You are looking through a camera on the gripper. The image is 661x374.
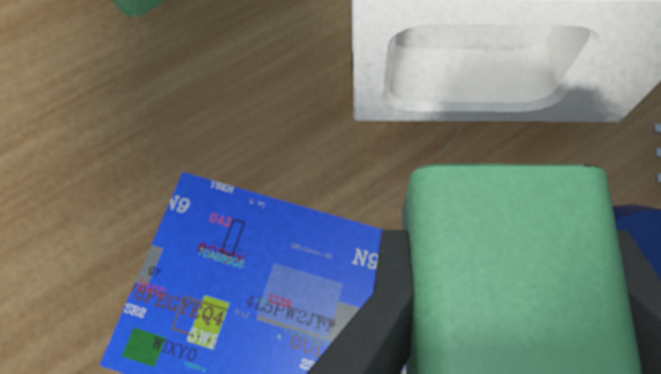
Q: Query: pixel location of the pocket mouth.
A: (482, 73)
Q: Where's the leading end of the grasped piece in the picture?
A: (494, 191)
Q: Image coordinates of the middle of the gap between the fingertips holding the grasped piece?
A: (500, 263)
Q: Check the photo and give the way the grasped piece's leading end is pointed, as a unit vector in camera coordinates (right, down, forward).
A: [0.00, -0.88, 0.47]
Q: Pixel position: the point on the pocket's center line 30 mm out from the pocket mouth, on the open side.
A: (493, 193)
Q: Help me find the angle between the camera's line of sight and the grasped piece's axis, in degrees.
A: 74°
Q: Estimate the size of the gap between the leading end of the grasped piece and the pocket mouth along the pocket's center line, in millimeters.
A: 29.5 mm
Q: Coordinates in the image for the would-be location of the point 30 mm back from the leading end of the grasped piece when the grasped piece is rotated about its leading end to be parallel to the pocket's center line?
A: (507, 335)
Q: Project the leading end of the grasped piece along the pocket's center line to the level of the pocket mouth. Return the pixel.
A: (483, 73)
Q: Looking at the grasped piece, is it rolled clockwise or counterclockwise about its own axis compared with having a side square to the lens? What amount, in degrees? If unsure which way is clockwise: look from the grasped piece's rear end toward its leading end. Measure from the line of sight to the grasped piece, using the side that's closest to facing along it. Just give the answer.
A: Clockwise, 12°
